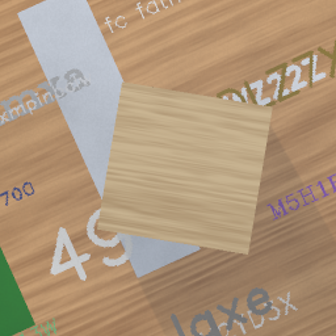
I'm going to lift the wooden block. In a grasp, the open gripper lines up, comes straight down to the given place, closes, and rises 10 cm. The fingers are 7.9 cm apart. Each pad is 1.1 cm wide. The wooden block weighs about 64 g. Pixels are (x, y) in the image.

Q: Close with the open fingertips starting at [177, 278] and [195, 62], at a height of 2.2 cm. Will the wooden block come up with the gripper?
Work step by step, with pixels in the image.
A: Way in: clear.
The fingers overlap it by 1.8 cm from their tips.
Width at the pads: 5.2 cm
Once gripped, the pads press on it about 5° from head-on.
Weight: about 64 g
Center of mass: [187, 170], 0.1 cm horizontally from the middle of where it's gripped
The pads can hold that.
Answer: Yes.
